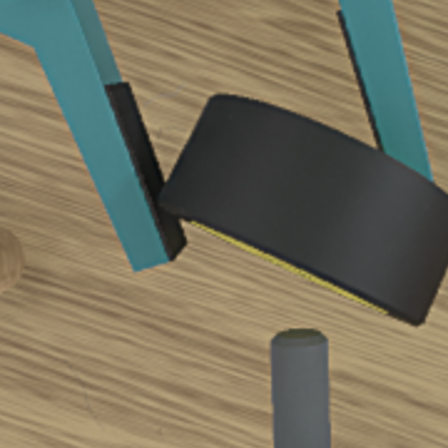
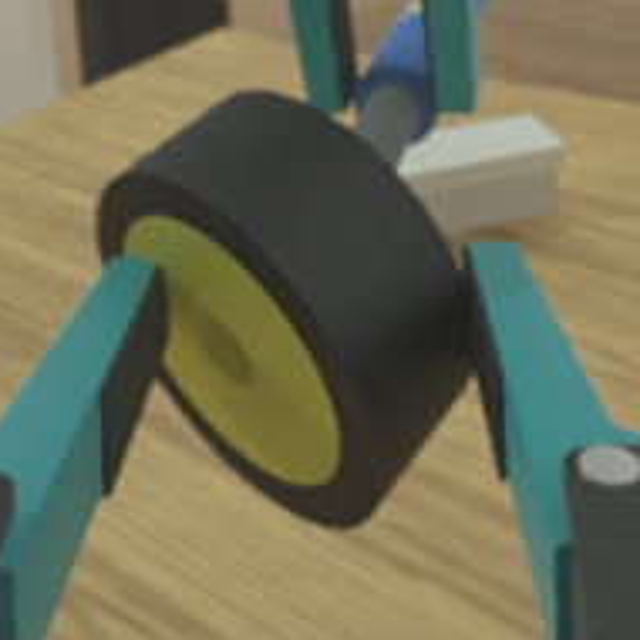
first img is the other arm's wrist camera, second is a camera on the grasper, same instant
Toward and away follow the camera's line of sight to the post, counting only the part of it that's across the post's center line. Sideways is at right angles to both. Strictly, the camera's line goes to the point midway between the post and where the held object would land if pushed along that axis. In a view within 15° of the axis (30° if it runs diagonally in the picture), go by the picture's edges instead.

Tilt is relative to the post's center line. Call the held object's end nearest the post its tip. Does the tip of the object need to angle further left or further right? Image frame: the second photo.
Further left

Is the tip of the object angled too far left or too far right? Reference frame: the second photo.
Too far right

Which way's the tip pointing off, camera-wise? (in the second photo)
Toward the camera.

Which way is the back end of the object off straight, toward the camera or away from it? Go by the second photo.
Away from the camera, by 23°.

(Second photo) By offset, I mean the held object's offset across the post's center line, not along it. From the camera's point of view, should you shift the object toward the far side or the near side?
The far side

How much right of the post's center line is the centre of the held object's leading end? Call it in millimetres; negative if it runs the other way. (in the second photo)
0
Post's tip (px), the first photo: (298, 333)
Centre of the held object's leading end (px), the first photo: (288, 268)
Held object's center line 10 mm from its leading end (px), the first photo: (314, 213)
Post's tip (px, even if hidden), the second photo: (343, 208)
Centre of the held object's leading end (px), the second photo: (328, 245)
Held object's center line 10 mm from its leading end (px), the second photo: (276, 297)
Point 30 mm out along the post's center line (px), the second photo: (272, 347)
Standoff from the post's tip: 11 mm
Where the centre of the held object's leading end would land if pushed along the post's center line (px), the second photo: (350, 201)
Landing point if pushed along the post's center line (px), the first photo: (290, 335)

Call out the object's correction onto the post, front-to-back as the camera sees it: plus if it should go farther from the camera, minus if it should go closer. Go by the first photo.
+1 mm

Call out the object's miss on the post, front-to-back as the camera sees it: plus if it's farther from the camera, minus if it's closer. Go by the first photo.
-1 mm
